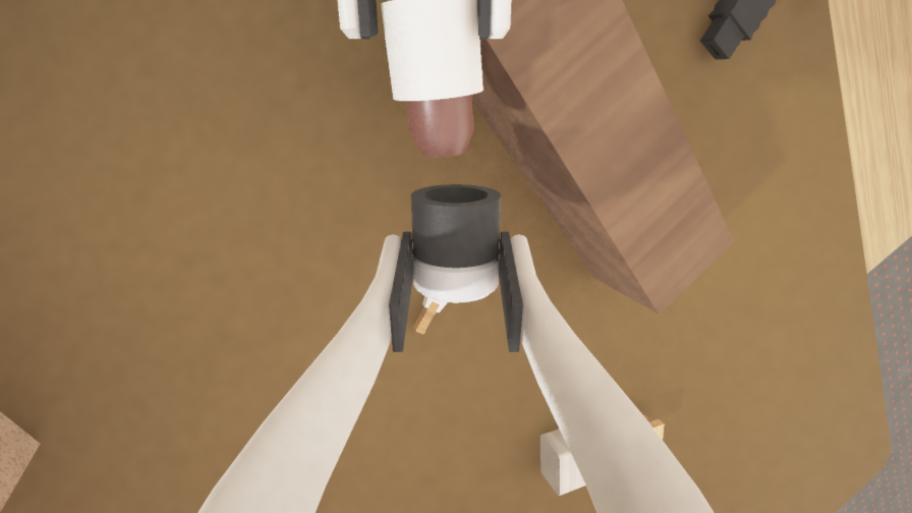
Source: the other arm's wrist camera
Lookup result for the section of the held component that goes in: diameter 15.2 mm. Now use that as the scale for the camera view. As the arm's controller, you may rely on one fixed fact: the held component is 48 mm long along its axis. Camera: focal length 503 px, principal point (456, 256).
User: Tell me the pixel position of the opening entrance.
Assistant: (455, 194)

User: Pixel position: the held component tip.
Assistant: (444, 152)

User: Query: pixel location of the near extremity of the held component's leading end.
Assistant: (443, 157)

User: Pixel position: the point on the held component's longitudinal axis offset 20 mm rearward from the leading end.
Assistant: (435, 64)

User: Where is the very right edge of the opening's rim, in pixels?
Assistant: (488, 194)

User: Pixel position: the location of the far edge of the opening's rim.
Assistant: (455, 187)

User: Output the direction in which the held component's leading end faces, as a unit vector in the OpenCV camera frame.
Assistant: [0.09, 0.91, 0.40]

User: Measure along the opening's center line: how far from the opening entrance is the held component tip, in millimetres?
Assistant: 9.2 mm

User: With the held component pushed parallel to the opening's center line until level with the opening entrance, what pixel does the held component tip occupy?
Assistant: (444, 190)

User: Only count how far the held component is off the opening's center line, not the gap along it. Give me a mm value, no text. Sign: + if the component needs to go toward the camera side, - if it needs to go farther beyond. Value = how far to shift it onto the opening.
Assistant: 4.5

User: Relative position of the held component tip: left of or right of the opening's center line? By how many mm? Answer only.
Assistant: 2.8 mm left

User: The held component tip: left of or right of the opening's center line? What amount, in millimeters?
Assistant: 2.8 mm left

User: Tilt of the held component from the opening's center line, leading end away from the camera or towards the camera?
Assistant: Away
